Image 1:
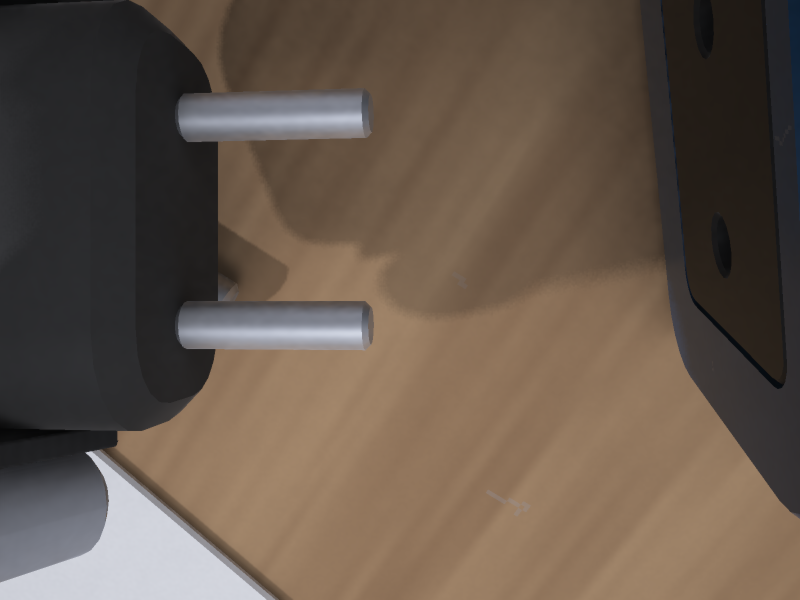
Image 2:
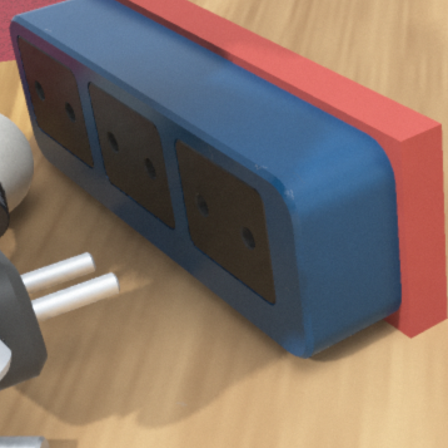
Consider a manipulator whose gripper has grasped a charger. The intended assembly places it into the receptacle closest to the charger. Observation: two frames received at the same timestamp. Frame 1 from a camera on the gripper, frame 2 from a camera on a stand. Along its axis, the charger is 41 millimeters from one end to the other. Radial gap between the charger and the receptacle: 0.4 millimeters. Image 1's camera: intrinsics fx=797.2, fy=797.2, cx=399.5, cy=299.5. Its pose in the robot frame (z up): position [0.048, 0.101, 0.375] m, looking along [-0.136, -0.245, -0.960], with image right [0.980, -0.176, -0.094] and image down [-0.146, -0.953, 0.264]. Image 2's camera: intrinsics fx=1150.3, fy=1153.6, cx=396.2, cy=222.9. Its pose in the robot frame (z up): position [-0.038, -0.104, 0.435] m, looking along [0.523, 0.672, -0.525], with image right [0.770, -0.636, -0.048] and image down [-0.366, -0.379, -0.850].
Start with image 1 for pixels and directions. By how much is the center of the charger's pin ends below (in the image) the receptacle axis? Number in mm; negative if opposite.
2

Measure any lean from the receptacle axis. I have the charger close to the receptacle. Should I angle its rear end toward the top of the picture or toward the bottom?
Bottom

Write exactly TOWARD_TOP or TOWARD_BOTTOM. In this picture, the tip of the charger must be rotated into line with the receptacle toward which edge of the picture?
TOWARD_TOP

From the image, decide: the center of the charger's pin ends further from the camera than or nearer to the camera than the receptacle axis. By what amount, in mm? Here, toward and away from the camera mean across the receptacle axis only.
nearer, 1 mm

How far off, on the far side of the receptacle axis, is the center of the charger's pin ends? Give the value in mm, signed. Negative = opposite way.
-1

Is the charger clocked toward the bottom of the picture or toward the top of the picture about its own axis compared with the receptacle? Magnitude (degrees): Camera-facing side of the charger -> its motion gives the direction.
up, 15°

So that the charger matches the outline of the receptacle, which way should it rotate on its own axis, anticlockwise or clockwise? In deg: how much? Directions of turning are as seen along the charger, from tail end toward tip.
clockwise, 15°

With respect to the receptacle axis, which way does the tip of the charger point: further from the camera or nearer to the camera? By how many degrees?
0°

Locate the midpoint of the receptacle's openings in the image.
(712, 137)

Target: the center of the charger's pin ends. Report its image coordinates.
(371, 219)

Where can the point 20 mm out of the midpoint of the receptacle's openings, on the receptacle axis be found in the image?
(480, 176)

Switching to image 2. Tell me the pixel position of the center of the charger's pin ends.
(104, 271)

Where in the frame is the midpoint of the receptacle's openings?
(223, 221)

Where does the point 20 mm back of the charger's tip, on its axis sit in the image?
(8, 305)

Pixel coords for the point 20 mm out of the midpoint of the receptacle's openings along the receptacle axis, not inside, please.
(144, 255)

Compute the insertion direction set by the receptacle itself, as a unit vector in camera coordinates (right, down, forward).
[0.77, -0.37, 0.52]

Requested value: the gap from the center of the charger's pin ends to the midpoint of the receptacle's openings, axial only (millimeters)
30 mm

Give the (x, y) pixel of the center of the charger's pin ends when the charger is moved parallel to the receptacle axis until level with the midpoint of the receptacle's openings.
(227, 218)

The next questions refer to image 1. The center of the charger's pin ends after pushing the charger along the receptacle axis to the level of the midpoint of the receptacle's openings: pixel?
(719, 162)

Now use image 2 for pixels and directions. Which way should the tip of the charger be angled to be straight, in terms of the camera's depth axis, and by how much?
Away from the camera, 8°

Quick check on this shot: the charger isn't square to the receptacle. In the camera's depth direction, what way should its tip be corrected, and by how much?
Away from the camera, 8°
